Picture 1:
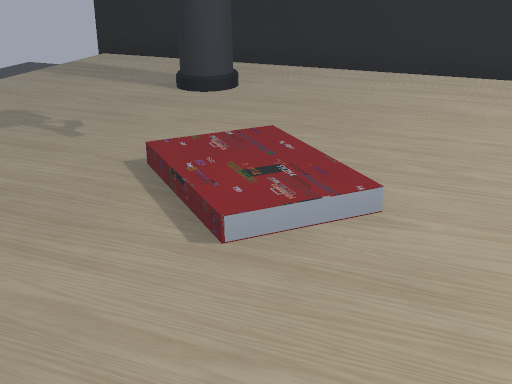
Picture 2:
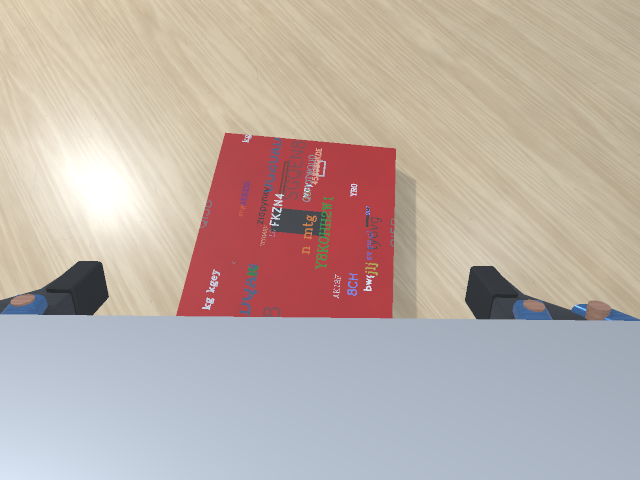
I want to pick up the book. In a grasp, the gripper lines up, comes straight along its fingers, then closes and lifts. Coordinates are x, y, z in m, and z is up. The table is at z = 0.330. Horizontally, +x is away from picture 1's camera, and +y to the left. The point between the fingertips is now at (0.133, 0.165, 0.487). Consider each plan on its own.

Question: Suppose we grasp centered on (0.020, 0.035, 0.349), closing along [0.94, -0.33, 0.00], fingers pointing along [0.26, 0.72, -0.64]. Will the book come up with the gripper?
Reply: No

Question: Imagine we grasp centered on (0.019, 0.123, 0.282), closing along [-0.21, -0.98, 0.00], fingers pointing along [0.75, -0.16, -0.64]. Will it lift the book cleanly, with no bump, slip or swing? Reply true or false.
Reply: false

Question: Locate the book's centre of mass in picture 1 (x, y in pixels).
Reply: (252, 173)

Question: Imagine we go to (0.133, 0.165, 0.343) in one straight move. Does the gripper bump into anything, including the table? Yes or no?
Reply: Yes
